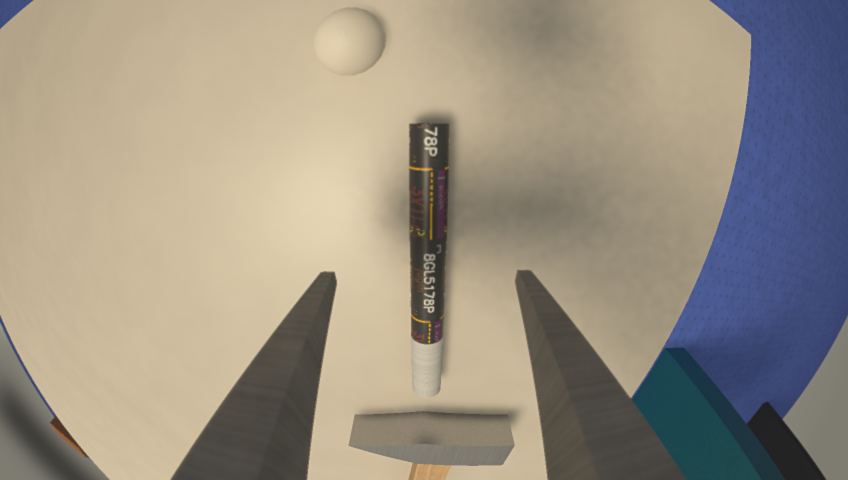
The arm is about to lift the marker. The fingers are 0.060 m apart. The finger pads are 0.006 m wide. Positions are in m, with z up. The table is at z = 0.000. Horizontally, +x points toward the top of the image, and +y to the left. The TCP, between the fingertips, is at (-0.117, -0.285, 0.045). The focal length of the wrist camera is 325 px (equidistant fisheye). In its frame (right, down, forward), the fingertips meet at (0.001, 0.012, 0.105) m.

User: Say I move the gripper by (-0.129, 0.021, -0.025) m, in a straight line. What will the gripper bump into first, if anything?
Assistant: The hammer

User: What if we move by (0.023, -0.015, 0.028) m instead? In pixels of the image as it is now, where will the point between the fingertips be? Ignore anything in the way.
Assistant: (493, 243)

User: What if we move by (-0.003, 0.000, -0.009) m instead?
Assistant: (425, 272)

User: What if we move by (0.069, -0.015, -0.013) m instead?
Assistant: (474, 60)

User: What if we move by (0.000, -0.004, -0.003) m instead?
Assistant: (437, 272)

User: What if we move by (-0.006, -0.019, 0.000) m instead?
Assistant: (482, 291)

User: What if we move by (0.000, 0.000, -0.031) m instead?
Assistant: (425, 241)
